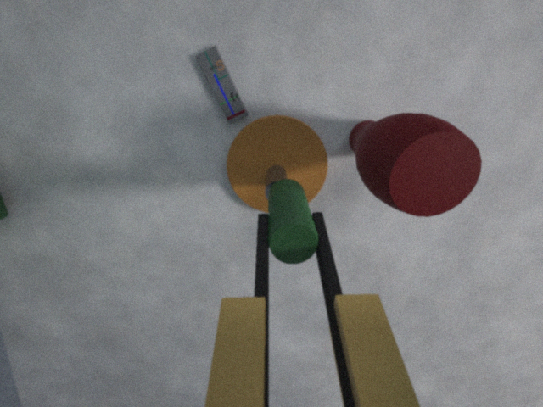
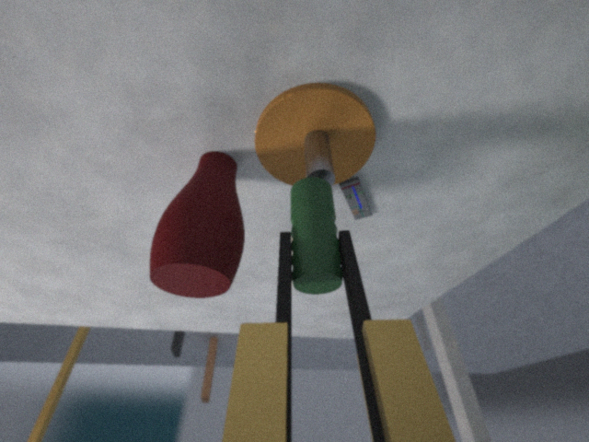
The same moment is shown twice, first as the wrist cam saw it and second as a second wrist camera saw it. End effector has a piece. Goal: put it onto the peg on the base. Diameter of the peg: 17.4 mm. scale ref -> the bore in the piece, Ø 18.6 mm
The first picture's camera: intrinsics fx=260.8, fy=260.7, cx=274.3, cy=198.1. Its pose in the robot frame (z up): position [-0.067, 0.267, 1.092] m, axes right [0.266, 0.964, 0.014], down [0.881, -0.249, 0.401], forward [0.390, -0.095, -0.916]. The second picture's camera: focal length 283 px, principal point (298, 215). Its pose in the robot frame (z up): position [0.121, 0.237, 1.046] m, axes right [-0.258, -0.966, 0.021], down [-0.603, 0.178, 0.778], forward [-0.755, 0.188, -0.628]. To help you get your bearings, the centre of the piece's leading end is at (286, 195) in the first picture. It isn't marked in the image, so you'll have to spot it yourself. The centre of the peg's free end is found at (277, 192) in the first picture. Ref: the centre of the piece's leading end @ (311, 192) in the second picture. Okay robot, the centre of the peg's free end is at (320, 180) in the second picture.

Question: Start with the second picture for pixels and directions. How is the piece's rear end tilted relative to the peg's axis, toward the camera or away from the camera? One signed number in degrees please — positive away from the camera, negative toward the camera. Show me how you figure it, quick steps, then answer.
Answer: If it were straight, the piece would be seen about 46° from end-on
It's seen about 46° from end-on
Its rear end leans 46 - 46 = 0°
Final answer: 0
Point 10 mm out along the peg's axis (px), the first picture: (277, 198)
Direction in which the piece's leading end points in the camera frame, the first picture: [-0.01, -0.40, 0.92]
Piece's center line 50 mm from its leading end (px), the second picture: (316, 268)
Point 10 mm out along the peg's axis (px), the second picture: (322, 192)
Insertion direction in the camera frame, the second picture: [-0.02, -0.78, 0.63]
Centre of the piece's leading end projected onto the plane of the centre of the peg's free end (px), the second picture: (310, 181)
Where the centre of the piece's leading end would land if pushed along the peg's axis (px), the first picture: (286, 191)
